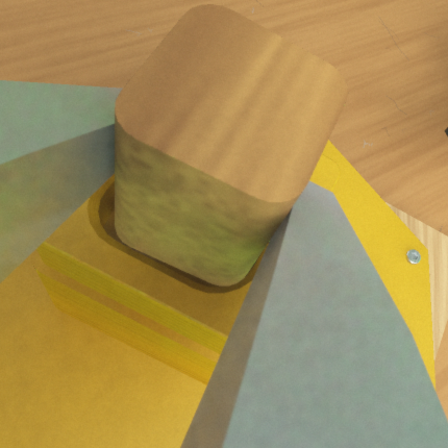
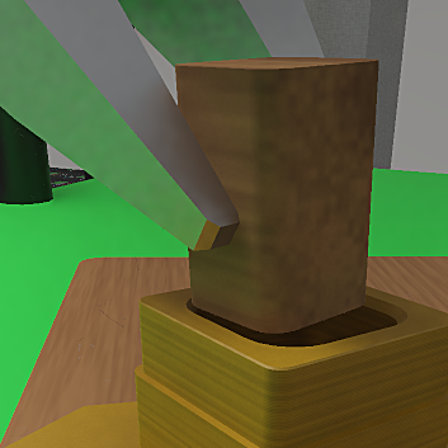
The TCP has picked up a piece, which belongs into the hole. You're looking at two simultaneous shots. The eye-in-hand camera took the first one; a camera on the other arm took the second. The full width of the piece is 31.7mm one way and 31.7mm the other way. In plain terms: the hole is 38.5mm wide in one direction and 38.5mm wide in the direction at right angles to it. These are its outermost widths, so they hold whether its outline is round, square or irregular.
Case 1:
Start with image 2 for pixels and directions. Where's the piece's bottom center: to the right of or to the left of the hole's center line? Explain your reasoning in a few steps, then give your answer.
Bottom at (277, 301), hole at (295, 308)
Gap along the axis ≈ 1.1 mm
Pushed straight in, it lands at (277, 306)
Its miss has a component of 17.8 px to the left
Scale that way ≈ 4.36 px/mm
Offset = 17.8 / 4.36 = 4.1 mm
Answer: left
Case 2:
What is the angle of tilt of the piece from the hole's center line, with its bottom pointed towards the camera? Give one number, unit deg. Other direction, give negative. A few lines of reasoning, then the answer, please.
If it were straight, the piece would be seen about 73° from end-on
It's seen about 71° from end-on
Its rear end leans 73 - 71 = 2° nearer to the camera, so its bottom points further from the camera
Answer: -2
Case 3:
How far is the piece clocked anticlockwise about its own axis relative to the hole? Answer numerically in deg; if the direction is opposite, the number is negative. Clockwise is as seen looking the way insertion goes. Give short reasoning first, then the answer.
Across its bottom, its midline runs from (224, 318) to (326, 285)
Matched to the hole, that would run from (221, 317) to (329, 286)
So it's rolled about 4° anticlockwise
Answer: 4
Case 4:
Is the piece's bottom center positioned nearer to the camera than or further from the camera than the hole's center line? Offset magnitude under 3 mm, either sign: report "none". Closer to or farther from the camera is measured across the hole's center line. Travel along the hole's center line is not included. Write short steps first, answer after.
Image 2: bottom at (277, 301), hole at (295, 308)
Image 1: bottom at (205, 207), hole at (204, 193)
Let g be the gap along the axis, d the offset away from image 2's camera, and s the offset to the right in image 2
s ≈ -4.1 mm
In image 2 it looks 1.4 mm out along the axis: 0.95 g + 0.3 d = 1.4
In image 1 it looks 0.9 mm across the axis (right is positive): -0.89 d - 0.46 s = 0.9
Solving: g = 1.1 mm, d = 1.1 mm
Answer: none
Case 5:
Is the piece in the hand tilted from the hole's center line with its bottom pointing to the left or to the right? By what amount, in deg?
right, 2°
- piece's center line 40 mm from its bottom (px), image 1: (235, 121)
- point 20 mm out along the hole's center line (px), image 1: (211, 152)
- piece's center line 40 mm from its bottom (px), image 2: (276, 108)
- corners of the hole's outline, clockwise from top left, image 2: (179, 300), (304, 276), (416, 315), (283, 350)
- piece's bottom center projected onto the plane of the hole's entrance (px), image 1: (205, 209)
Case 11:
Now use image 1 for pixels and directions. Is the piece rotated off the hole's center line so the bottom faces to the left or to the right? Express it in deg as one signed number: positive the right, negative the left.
-3
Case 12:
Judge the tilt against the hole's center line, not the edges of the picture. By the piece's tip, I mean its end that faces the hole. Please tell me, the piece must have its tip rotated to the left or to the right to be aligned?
To the right.
